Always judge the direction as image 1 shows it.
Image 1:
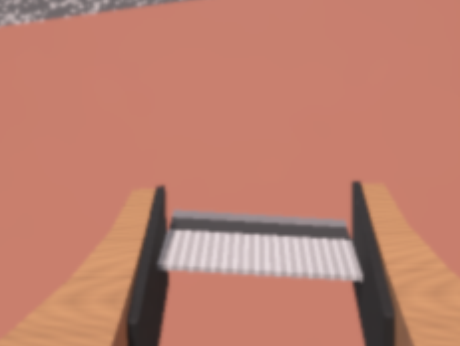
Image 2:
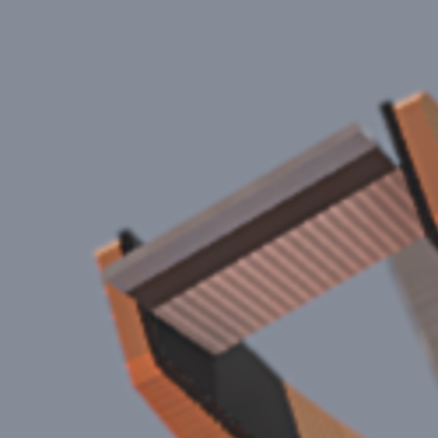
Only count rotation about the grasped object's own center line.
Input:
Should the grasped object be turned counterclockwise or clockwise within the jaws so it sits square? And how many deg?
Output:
5° counterclockwise
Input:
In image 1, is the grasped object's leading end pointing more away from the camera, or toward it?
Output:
Away
